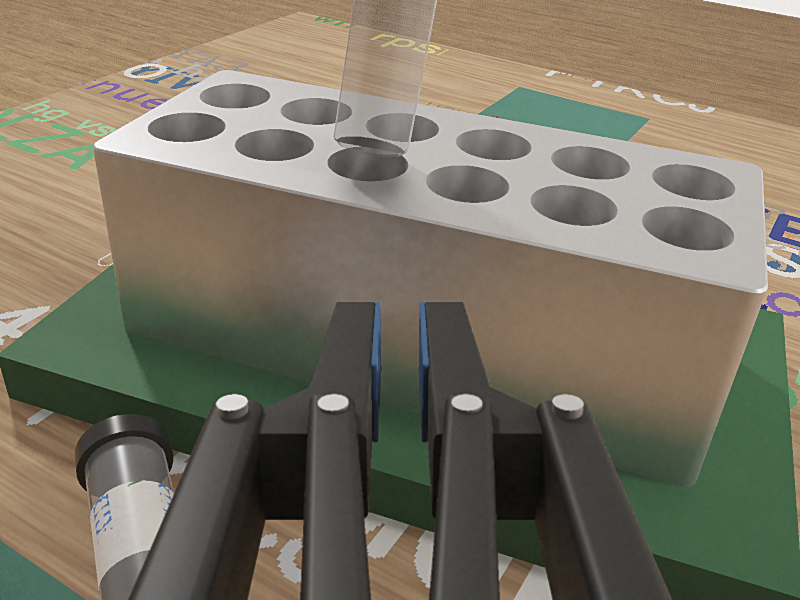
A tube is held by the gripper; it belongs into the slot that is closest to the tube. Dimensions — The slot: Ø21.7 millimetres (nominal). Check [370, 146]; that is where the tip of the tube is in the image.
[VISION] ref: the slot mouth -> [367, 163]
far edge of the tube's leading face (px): [370, 137]
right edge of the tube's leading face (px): [404, 152]
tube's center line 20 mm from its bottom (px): [383, 69]
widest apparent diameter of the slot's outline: 81 px
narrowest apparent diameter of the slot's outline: 35 px
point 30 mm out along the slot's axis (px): [371, 50]
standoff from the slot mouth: 5.1 mm
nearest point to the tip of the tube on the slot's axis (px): [368, 145]
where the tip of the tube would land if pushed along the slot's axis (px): [370, 164]
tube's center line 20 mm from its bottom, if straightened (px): [373, 71]
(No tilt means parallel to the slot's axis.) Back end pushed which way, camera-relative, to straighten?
Toward the camera.
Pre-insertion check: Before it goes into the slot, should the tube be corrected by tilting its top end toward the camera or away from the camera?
Its top end should be tilted 9° toward the camera.
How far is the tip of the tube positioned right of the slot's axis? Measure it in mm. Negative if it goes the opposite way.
0.5
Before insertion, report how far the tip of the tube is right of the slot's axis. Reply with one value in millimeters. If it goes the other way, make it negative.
0.5
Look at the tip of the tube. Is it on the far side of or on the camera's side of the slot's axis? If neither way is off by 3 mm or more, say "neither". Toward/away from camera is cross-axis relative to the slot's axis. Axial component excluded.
neither
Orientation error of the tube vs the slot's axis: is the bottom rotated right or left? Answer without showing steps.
left
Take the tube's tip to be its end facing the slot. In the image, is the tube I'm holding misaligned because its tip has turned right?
No
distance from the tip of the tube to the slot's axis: 0.9 mm
